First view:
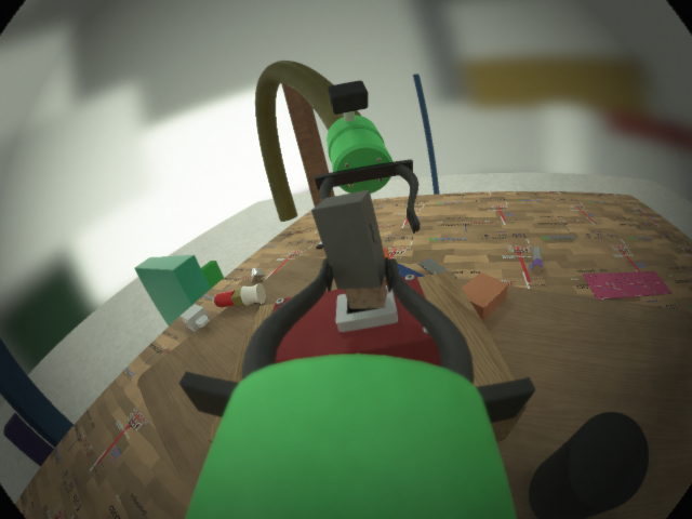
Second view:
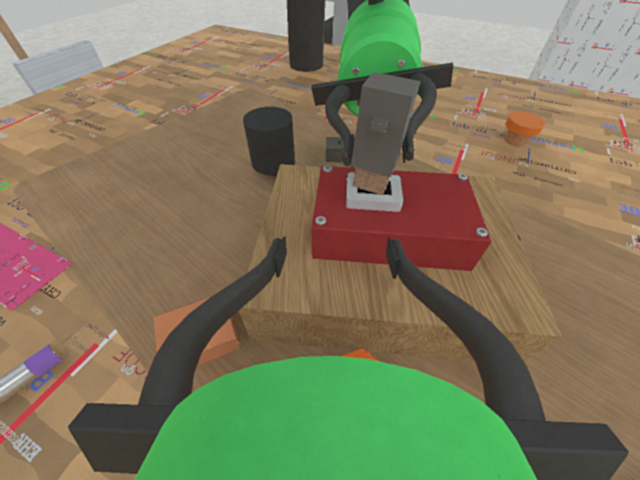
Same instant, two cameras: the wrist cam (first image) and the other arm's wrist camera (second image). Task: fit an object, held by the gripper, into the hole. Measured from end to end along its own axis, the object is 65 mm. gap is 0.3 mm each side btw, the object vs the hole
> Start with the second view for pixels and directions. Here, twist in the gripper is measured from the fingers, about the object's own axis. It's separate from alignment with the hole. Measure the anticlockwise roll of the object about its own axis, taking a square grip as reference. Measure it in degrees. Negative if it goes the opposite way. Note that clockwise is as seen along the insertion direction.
-14

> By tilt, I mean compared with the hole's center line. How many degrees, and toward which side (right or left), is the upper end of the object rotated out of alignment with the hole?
2° to the right

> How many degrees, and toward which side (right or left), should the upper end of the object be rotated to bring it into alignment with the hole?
2° to the left

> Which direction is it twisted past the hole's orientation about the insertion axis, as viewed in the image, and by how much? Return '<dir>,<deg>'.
clockwise,17

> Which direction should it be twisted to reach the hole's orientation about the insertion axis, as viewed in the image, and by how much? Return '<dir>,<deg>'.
counterclockwise,17

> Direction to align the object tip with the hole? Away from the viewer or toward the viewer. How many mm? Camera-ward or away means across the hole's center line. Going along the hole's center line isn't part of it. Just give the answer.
toward, 0.2 mm
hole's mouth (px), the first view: [364, 303]
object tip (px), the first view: [369, 301]
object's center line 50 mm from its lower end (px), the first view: [348, 225]
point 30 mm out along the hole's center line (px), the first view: [354, 260]
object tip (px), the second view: [370, 184]
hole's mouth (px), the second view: [374, 186]
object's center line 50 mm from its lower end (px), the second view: [385, 111]
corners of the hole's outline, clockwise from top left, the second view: [358, 179], [390, 181], [391, 194], [358, 192]
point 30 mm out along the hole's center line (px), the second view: [381, 147]
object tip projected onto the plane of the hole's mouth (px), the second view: [370, 186]
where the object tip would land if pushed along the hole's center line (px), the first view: [369, 303]
